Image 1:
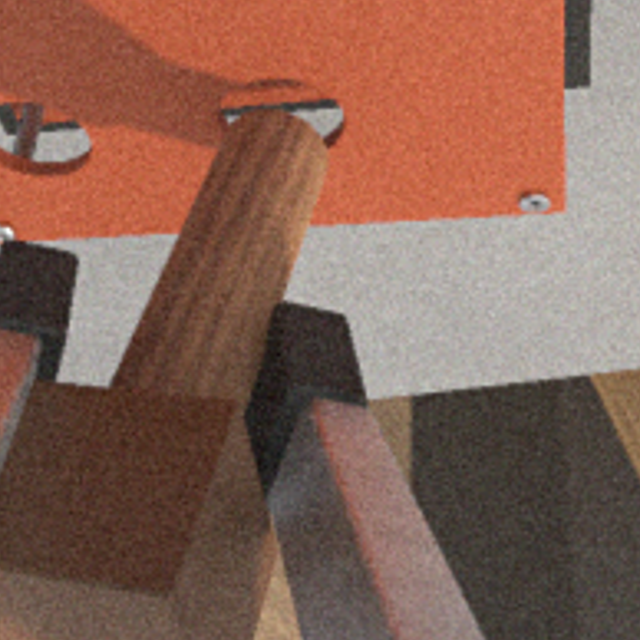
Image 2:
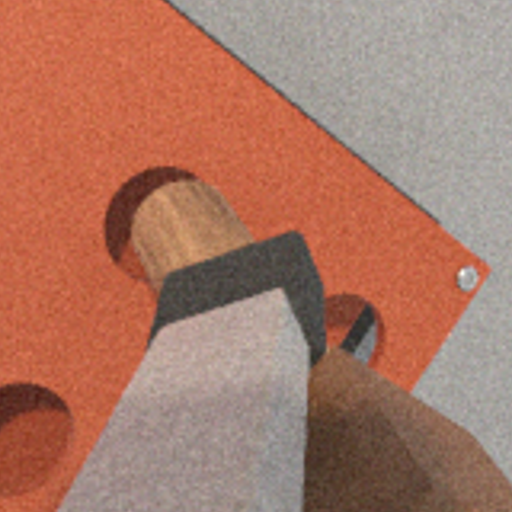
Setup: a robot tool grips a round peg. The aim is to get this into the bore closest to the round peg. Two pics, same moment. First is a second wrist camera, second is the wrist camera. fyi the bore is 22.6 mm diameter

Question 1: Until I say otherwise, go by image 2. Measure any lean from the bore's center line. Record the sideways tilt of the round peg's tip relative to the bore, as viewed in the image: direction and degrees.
Right, 3.2°
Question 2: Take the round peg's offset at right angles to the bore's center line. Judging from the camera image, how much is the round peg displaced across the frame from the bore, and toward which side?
2 mm toward the right
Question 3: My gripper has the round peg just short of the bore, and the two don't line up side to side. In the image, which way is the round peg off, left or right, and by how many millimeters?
Right, 2 mm
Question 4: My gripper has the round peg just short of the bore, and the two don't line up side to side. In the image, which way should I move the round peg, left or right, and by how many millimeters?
Left, 2 mm
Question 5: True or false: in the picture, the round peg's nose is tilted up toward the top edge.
True
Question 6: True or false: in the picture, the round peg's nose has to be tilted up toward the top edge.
False
